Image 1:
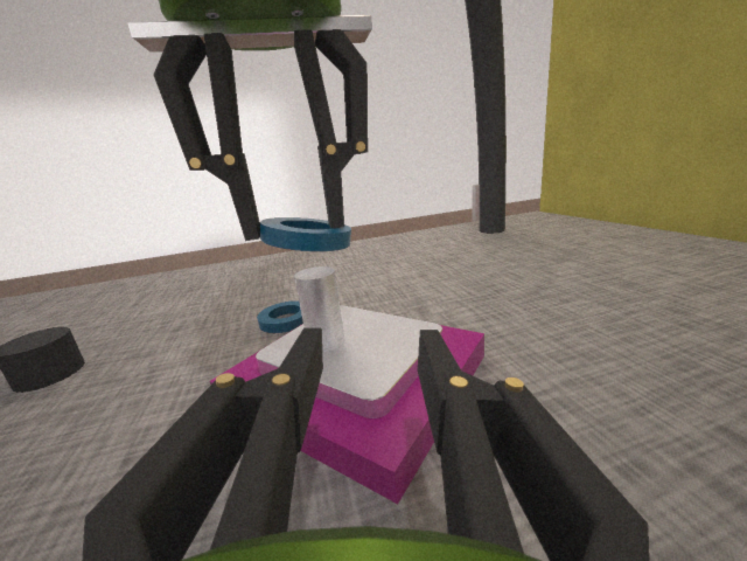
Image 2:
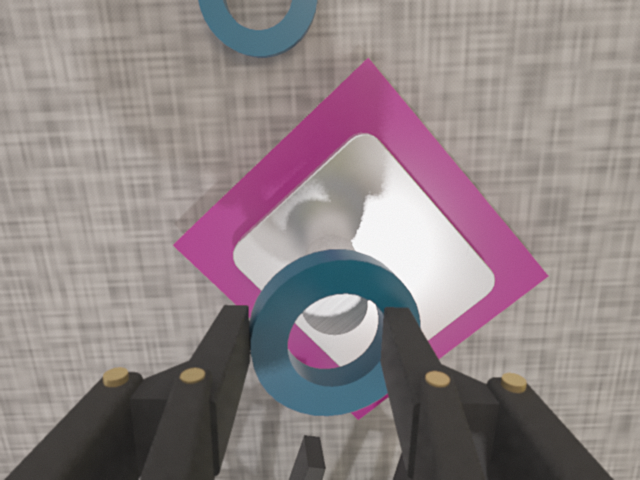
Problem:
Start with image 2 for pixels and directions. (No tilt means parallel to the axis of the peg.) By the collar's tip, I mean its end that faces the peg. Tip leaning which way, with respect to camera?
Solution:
Toward the camera.

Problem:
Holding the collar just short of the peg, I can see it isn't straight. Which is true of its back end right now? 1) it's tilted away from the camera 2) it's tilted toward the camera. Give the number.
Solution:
1

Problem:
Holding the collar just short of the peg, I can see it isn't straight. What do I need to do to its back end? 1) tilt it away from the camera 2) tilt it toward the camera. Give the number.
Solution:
2

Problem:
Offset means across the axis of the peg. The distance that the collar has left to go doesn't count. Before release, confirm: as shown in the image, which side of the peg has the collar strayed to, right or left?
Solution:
Left

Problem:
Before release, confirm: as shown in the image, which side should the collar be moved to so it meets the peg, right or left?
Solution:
Right

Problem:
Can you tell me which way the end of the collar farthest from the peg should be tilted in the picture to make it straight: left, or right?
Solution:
Left

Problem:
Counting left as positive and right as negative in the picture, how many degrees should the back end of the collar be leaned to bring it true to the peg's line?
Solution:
12°

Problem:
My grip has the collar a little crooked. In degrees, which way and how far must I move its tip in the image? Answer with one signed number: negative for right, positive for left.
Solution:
-12°

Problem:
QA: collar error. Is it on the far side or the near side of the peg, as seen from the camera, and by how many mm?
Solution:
Near side, 1.8 mm

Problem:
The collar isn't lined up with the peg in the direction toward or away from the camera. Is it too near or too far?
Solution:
Too near

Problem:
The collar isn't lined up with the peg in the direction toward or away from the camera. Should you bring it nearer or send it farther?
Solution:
Farther
